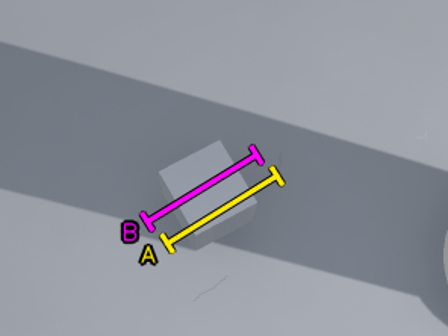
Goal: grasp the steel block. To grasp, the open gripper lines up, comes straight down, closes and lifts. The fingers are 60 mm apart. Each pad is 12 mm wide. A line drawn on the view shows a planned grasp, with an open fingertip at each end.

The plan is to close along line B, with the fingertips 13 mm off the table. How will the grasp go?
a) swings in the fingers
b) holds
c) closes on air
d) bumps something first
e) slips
b
